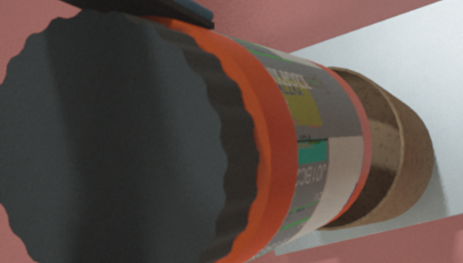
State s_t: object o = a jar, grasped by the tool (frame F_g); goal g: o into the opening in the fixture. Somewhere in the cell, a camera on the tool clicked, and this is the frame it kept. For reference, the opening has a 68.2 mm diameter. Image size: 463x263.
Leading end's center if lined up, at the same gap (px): (292, 141)
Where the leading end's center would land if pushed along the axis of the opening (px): (324, 152)
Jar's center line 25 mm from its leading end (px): (258, 148)
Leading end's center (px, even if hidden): (292, 145)

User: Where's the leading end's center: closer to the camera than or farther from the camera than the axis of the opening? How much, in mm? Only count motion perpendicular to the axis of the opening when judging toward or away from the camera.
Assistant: 0.4 mm closer

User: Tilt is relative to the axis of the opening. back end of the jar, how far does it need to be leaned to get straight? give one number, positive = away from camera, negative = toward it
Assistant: +2°

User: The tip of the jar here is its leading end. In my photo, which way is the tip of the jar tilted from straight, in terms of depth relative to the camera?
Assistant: Away from the camera
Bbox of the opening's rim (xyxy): [254, 69, 400, 227]
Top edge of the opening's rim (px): (339, 70)
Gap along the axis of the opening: 30.2 mm

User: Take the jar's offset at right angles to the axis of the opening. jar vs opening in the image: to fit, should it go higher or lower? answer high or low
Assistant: high
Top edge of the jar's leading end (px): (303, 65)
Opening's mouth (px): (324, 148)

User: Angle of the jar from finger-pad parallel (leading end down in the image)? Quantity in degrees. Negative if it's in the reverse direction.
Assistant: -7
